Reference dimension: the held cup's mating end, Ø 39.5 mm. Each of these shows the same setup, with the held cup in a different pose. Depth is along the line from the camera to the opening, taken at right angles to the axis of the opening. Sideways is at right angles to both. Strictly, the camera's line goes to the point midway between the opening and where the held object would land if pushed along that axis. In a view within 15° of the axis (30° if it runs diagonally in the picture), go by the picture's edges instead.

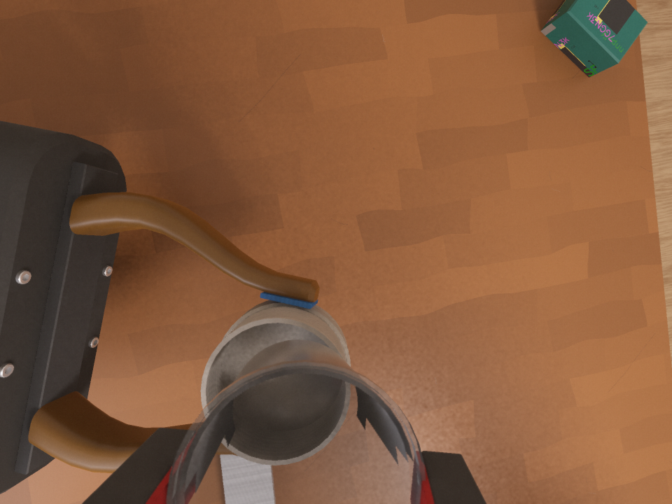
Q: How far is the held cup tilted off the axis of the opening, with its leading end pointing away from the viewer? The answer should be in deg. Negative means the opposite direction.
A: 7
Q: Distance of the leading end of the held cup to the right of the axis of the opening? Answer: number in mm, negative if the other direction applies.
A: 7.1
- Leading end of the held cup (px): [296, 405]
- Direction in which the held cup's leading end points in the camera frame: [-0.13, 0.06, 0.99]

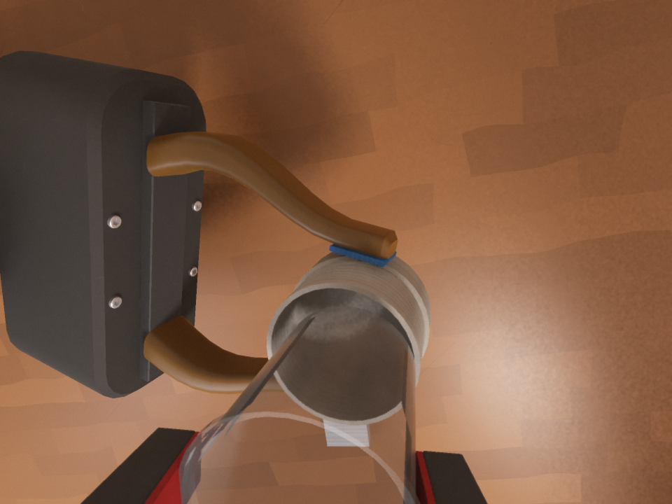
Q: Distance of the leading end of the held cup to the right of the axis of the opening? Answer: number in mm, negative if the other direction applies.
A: 3.6
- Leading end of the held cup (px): [348, 367]
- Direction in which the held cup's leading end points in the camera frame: [0.22, -0.28, 0.93]

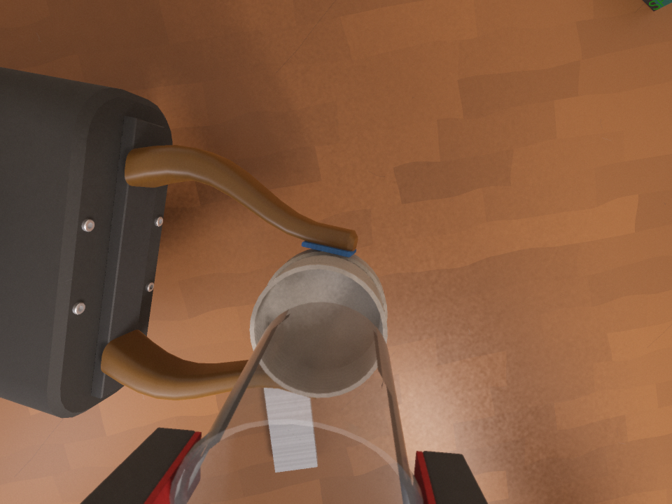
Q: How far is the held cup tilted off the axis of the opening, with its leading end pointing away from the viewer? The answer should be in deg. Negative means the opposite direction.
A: -10
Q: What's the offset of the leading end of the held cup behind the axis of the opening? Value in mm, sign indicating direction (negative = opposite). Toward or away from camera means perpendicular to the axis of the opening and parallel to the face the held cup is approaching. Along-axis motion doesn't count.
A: 0.6
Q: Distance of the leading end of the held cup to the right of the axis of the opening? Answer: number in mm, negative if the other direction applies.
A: 3.9
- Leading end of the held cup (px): [323, 362]
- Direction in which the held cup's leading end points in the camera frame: [0.06, -0.32, 0.95]

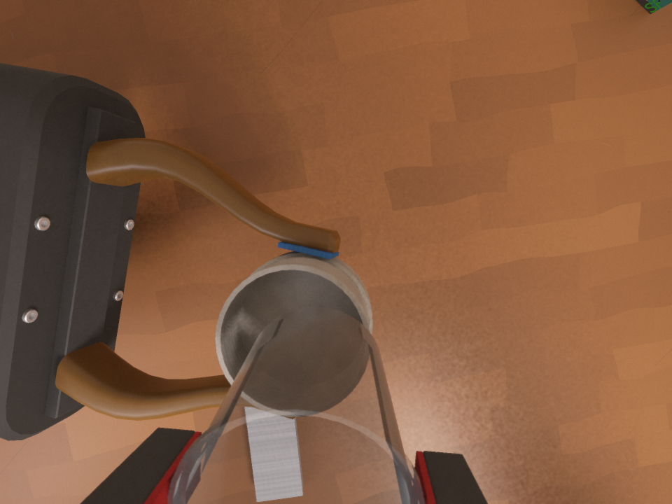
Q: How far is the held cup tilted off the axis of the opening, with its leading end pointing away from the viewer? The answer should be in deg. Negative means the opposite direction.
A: -9
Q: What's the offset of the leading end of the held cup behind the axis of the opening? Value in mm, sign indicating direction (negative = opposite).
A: 3.0
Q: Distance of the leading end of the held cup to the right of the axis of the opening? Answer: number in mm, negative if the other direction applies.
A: 9.6
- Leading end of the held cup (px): [316, 367]
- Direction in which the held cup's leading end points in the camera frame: [0.01, -0.27, 0.96]

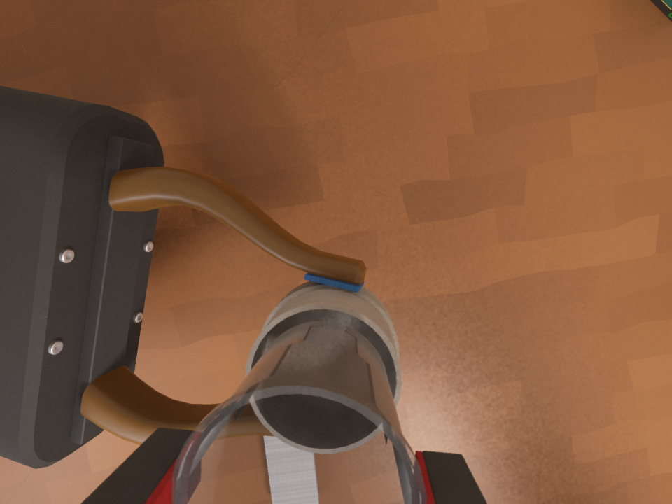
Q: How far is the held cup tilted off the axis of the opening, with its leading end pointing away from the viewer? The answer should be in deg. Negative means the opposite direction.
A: 0
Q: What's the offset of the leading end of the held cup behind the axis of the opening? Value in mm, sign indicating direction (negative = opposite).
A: 0.0
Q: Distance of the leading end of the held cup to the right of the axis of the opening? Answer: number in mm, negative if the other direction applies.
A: 0.0
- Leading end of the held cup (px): [322, 384]
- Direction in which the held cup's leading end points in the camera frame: [0.04, -0.12, 0.99]

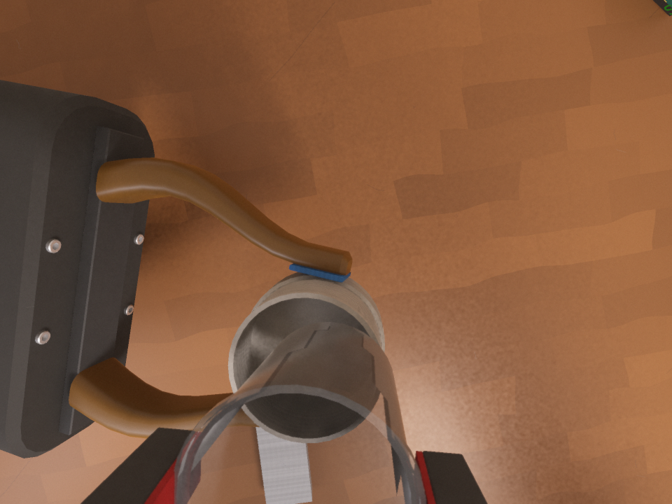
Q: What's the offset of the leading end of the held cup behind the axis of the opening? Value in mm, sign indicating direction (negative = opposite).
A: 1.7
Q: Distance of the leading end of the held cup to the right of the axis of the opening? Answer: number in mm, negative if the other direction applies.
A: 8.3
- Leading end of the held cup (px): [329, 385]
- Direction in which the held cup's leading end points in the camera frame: [0.09, -0.11, 0.99]

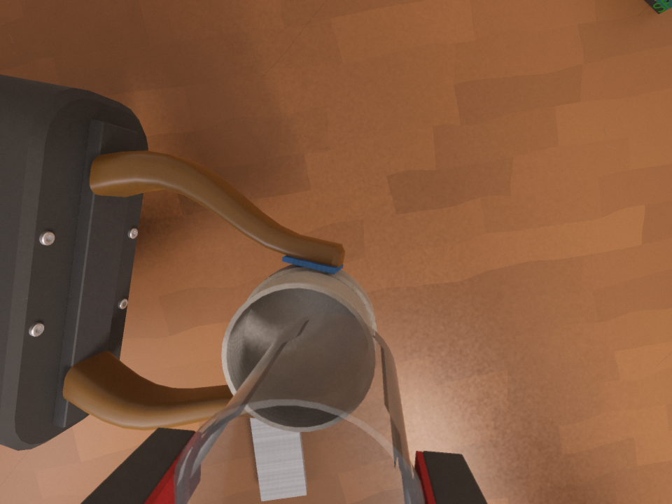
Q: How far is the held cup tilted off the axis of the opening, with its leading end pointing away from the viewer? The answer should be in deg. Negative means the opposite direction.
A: -6
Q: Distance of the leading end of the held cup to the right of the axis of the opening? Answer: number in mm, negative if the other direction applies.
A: 11.0
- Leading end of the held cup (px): [330, 374]
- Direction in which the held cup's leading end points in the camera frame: [0.10, -0.20, 0.97]
